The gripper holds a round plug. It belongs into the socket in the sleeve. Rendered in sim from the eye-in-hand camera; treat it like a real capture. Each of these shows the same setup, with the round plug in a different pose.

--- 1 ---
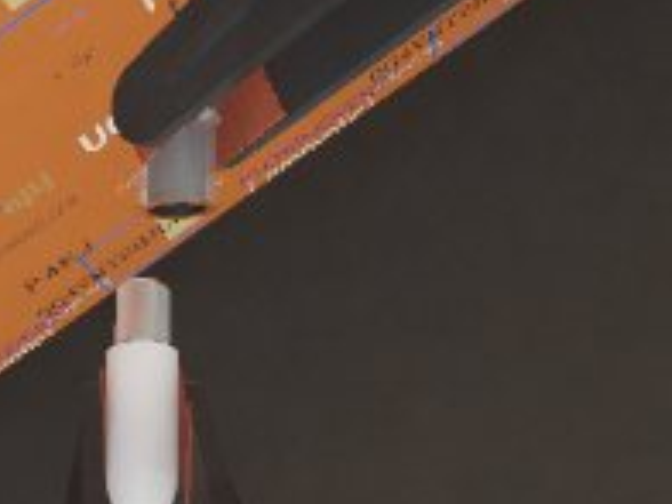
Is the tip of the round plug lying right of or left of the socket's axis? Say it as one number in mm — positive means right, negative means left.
-6.7

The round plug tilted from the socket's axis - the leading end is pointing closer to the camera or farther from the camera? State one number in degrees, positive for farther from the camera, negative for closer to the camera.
15

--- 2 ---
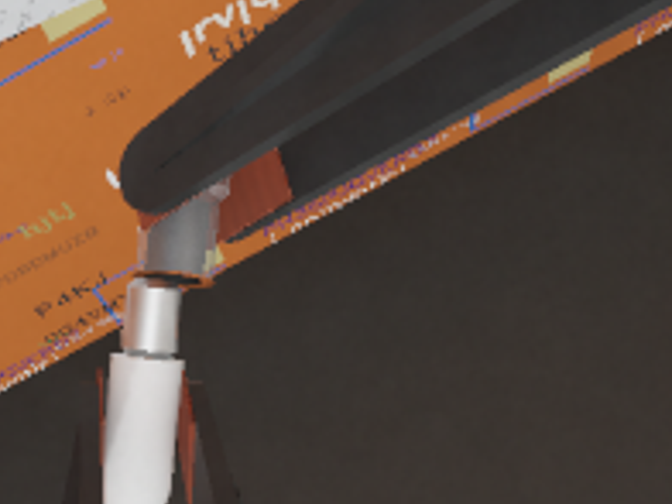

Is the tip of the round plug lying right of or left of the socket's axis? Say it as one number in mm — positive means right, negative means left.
-3.2

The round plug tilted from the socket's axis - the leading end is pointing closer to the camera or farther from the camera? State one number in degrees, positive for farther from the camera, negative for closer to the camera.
-10

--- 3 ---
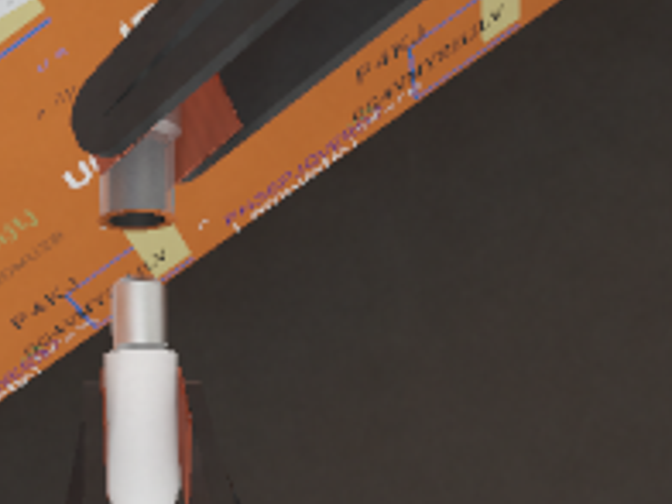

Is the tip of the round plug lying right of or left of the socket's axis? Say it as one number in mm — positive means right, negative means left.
0.0

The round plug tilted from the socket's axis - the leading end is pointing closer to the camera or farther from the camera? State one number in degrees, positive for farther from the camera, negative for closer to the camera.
0

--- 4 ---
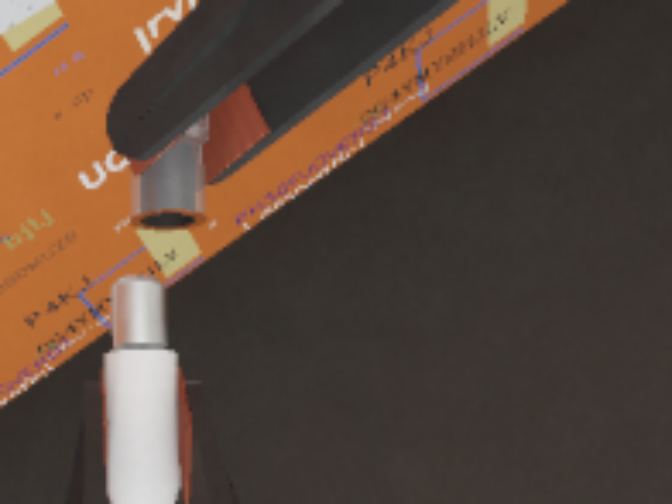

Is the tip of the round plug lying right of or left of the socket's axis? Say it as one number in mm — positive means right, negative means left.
-6.0

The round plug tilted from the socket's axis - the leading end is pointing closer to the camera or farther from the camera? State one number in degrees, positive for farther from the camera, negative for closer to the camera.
0

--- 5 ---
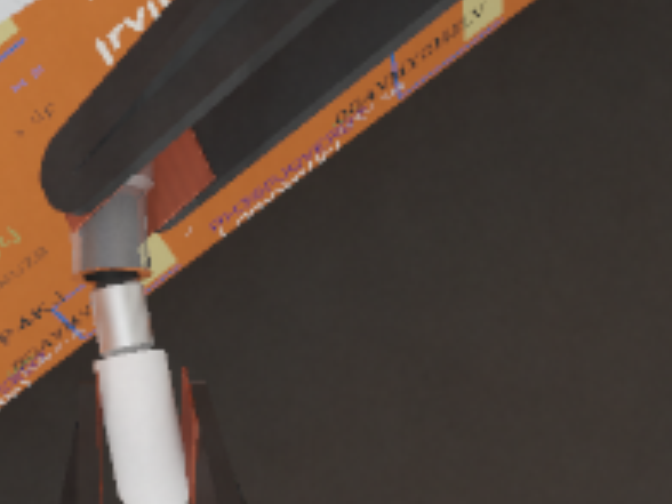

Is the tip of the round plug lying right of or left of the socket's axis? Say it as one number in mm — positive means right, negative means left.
0.5

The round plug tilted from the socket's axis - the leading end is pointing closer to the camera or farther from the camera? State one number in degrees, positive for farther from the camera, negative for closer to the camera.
-3
